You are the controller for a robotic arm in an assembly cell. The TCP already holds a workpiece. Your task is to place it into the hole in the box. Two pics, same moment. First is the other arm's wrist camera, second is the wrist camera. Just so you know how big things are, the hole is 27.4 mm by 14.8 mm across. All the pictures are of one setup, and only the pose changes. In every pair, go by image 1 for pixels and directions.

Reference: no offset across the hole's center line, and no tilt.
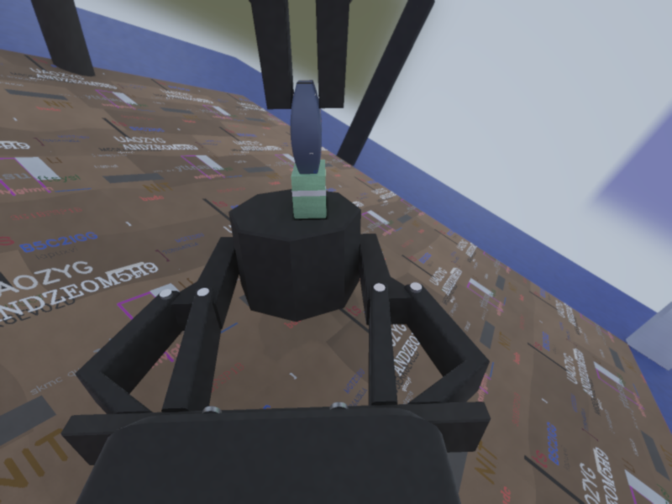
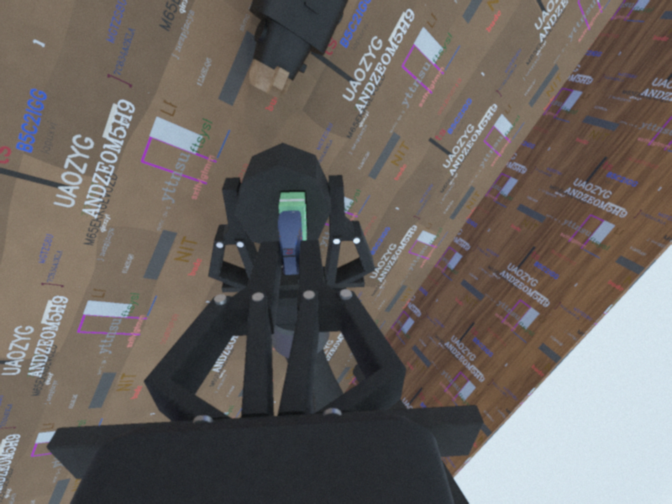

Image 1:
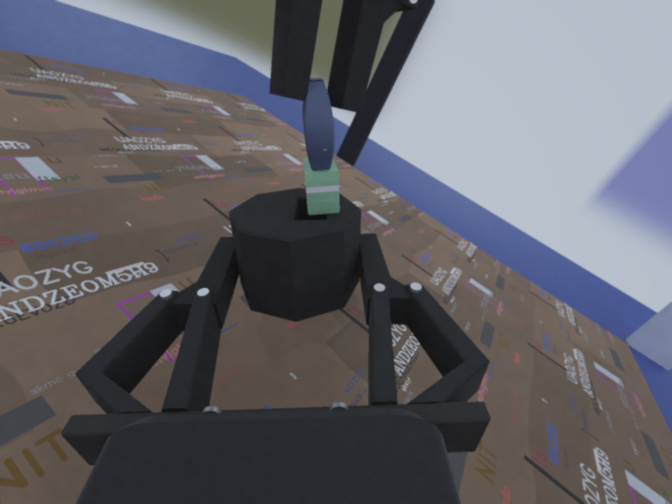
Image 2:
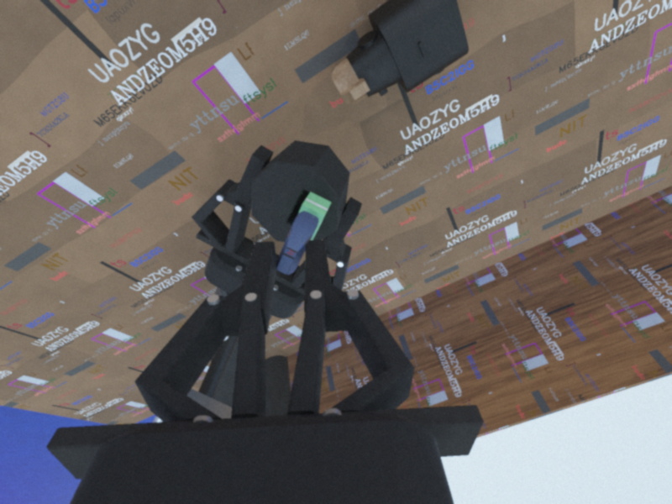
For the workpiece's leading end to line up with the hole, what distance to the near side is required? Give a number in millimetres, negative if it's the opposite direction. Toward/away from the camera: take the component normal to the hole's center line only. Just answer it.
3
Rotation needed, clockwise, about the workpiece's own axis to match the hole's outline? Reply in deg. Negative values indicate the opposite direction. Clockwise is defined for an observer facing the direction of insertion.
4.3
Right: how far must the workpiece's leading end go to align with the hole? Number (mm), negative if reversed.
-5
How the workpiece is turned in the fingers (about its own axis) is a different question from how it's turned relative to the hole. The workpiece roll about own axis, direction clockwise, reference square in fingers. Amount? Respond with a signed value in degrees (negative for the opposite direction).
24.2
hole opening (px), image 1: (311,207)
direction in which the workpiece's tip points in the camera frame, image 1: [0.04, 0.88, 0.48]

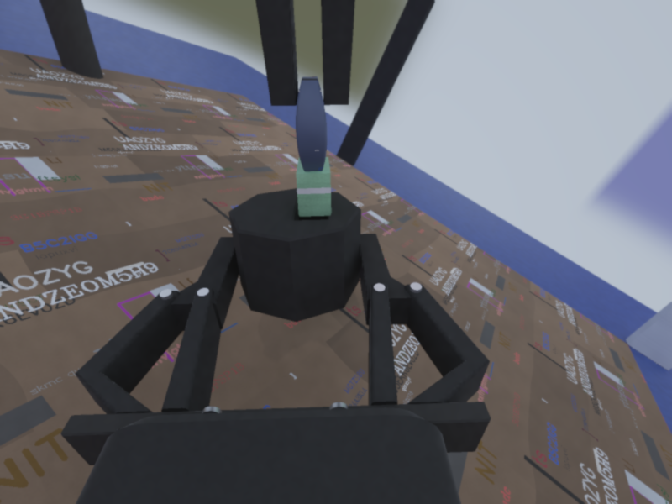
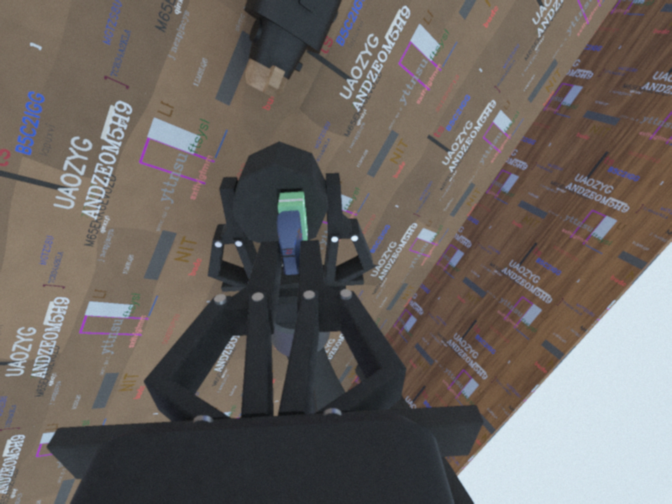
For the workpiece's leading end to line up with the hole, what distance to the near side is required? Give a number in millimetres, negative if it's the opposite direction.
-1
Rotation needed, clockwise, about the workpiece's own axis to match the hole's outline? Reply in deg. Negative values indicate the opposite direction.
1.3
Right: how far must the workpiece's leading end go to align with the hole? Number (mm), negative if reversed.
-2
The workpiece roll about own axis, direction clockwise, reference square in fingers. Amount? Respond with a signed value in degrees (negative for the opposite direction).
-2.2
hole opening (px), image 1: (311,207)
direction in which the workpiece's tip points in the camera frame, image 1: [0.01, 0.88, 0.48]
